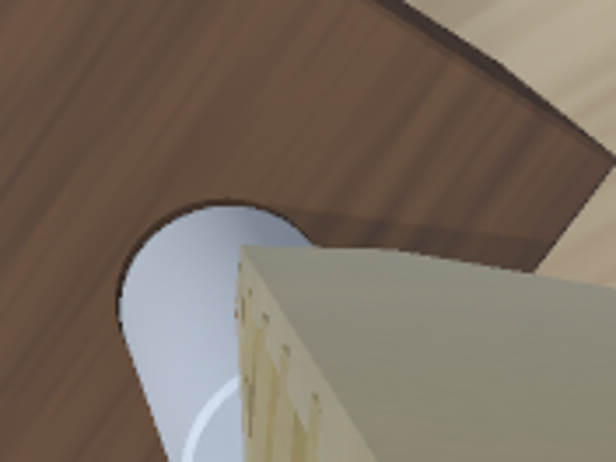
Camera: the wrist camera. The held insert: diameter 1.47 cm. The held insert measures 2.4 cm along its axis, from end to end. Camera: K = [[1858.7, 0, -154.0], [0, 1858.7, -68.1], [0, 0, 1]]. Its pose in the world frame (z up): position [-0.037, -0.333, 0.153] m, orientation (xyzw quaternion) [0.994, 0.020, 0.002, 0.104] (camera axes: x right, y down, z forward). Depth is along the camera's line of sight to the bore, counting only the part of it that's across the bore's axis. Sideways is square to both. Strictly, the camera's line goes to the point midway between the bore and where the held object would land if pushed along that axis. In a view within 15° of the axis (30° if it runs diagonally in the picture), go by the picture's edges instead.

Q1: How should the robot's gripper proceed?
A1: It's lined up and straight, so slide it straight in.

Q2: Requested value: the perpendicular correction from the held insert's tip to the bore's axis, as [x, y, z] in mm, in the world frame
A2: [-0.1, 0.0, 0.0]

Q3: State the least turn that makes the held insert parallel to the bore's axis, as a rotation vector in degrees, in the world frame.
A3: [1, 0, 0]
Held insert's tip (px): [225, 306]
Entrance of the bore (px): [220, 298]
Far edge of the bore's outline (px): [263, 386]
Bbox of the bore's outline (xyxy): [115, 198, 326, 395]
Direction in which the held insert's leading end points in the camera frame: [0.00, -0.20, 0.98]
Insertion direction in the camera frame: [0.00, -0.21, 0.98]
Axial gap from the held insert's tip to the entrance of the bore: 1.3 mm
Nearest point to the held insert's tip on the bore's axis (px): [224, 305]
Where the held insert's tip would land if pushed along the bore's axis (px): [222, 298]
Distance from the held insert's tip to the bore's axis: 0.1 mm
